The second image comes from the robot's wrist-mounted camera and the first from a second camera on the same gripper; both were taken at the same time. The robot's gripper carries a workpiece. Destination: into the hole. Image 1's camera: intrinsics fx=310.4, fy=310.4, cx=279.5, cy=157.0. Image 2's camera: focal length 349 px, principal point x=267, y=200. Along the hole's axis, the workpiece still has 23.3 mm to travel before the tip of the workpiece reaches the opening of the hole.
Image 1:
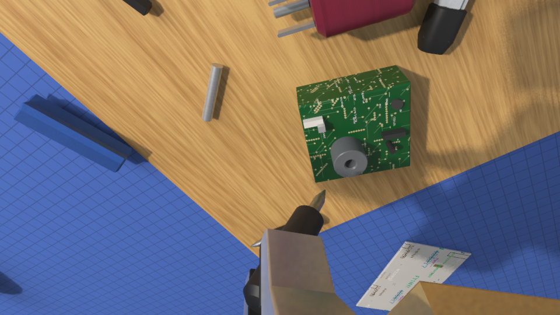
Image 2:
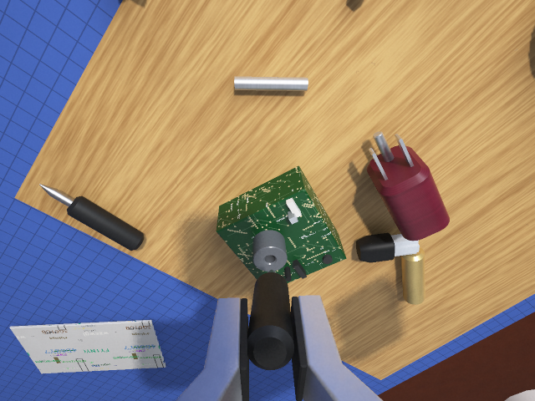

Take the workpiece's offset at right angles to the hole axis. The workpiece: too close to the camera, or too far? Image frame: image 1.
Too close
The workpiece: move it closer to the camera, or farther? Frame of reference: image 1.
Farther
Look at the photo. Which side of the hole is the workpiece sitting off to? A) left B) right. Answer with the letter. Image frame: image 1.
A
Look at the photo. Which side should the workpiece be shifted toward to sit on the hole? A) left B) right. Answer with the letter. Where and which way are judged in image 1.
B
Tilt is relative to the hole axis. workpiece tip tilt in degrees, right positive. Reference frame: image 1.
23.7
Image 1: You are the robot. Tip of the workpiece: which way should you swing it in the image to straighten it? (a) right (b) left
b
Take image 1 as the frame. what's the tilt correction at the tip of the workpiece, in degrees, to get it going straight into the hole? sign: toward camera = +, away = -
+11.6°
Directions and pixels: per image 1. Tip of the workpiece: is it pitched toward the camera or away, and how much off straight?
Away, 11.6°
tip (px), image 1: x=325, y=190
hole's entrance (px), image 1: x=350, y=164
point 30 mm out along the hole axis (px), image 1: x=363, y=207
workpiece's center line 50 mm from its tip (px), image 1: x=272, y=279
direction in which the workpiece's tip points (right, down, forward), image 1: [0.44, -0.48, 0.76]
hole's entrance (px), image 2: x=270, y=259
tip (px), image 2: x=271, y=270
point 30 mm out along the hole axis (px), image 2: x=273, y=309
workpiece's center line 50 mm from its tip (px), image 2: x=270, y=332
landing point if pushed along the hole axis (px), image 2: x=269, y=234
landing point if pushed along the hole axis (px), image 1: x=319, y=158
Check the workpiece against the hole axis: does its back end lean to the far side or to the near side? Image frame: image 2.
near side
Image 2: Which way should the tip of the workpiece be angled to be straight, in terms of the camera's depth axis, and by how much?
Toward the camera, 26.2°
